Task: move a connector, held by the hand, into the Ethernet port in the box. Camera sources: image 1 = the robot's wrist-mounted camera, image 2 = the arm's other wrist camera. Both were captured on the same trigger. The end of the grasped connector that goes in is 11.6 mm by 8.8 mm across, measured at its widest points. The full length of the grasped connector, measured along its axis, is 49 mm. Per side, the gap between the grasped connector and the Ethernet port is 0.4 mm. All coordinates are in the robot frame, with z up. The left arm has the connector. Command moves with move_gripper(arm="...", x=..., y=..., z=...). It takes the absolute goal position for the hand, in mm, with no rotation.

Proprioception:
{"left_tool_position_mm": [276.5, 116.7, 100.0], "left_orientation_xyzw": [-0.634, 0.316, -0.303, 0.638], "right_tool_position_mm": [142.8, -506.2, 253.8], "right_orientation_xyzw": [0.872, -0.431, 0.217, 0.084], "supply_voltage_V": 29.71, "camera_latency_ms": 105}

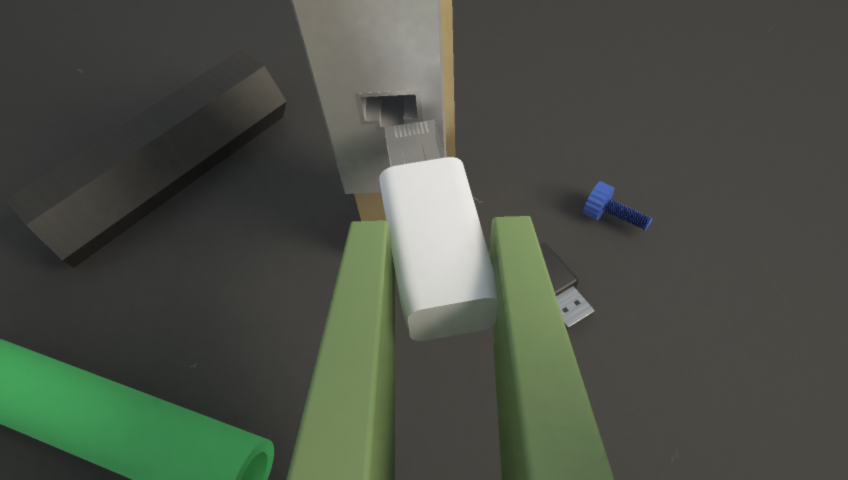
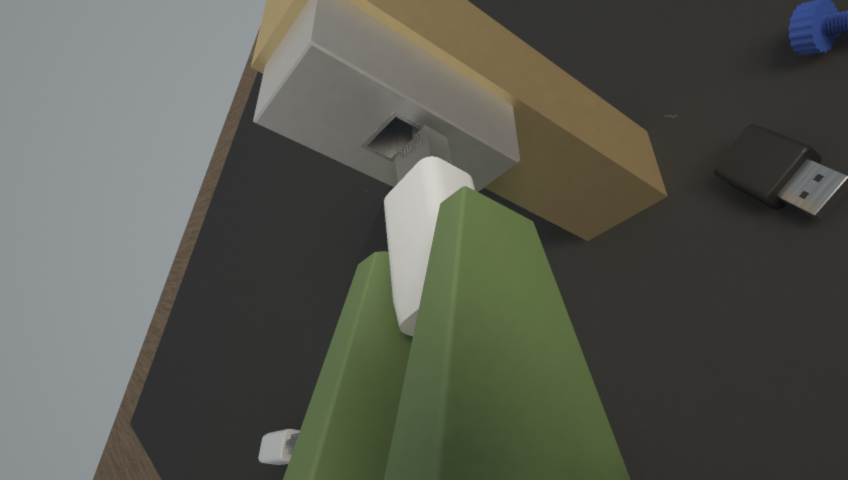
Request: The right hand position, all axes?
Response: [142.8, -506.2, 253.8]

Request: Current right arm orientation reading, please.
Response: [0.872, -0.431, 0.217, 0.084]
